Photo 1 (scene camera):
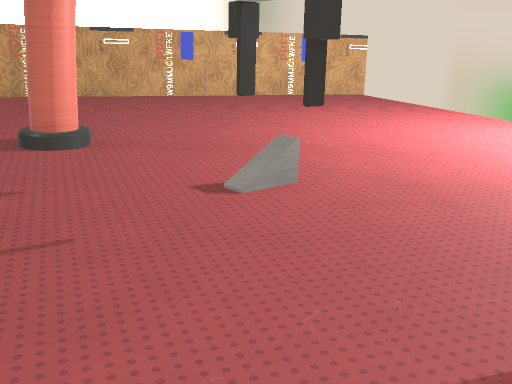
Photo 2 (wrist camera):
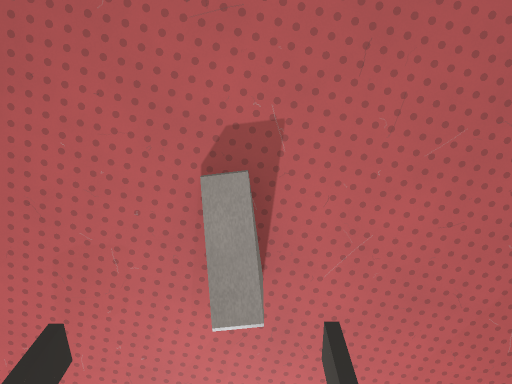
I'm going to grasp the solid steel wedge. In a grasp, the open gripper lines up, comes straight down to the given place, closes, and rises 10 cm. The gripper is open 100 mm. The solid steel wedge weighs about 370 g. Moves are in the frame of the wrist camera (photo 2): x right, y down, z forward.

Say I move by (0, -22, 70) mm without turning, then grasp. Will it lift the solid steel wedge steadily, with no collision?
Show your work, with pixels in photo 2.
Open fingertips: (130, 253) and (299, 252)
Their height above the table: 8 mm
Way in: clear.
The fingers overlap it by 29 mm from their tips.
Width at the pads: 26 mm
Once gripped, the pads press on it head-on.
Weight: about 370 g
Center of mass: (234, 257), 1 mm horizontally from the middle of where it's gripped
The pads can hold that.
Answer: Yes.
